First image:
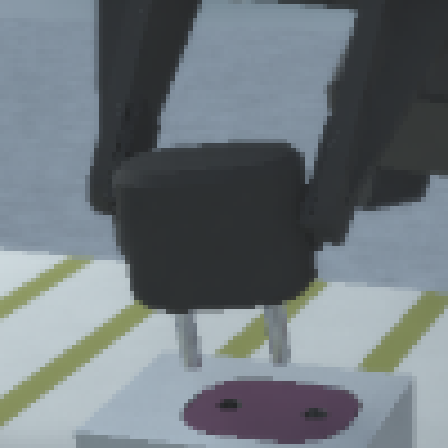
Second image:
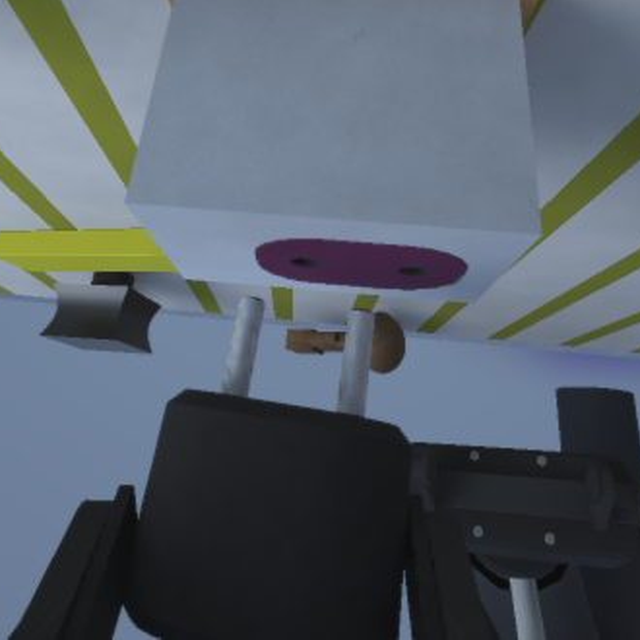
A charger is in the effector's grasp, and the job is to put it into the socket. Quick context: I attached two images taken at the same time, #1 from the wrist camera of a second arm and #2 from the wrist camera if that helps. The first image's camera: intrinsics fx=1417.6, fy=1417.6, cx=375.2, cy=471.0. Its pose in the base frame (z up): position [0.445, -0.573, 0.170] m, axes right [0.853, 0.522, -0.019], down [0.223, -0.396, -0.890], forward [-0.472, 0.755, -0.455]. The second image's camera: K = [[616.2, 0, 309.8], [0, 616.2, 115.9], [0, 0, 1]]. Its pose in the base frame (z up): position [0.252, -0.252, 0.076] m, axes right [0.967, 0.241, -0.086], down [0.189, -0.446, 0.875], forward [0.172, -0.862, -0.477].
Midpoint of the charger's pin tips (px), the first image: (236, 364)
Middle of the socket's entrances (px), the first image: (271, 409)
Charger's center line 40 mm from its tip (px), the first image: (210, 177)
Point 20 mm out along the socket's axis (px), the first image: (266, 319)
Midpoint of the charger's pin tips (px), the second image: (306, 304)
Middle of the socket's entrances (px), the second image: (358, 267)
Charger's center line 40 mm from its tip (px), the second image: (259, 600)
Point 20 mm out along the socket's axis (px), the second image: (353, 389)
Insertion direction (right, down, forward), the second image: [0.09, -0.87, 0.48]
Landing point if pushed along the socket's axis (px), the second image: (310, 258)
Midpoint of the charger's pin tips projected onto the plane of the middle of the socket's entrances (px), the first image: (239, 398)
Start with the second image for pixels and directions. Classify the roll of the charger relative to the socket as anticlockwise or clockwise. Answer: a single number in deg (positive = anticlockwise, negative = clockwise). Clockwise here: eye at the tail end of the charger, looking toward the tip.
13
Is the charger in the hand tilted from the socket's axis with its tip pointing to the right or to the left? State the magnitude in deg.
Right, 4°
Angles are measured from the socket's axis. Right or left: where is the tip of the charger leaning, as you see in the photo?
right
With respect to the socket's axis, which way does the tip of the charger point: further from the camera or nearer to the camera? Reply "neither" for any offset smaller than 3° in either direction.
neither
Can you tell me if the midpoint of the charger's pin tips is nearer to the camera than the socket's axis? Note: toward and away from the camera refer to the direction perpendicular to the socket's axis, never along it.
Yes
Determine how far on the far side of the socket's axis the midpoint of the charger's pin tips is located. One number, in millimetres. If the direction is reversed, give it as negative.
-3.3
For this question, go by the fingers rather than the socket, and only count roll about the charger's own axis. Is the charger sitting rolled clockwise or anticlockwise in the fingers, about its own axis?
Anticlockwise
